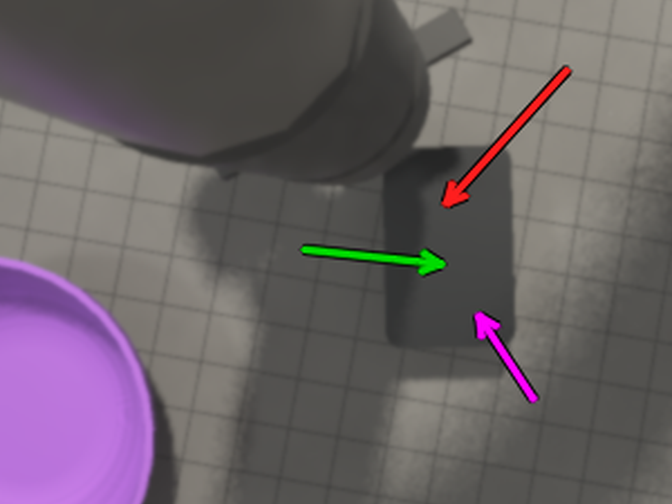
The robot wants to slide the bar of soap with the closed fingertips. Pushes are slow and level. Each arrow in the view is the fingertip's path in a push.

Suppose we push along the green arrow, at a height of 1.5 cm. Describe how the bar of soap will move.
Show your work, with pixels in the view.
The push goes from (304, 249) to (440, 264).
In the view, it goes mostly right.
The center of mass is at (451, 244).
The push's line passes below the center of mass.
Pushing right, below the center of mass, turns it counterclockwise.
Answer: It slides, and turns counterclockwise by about 15° (seen from above).
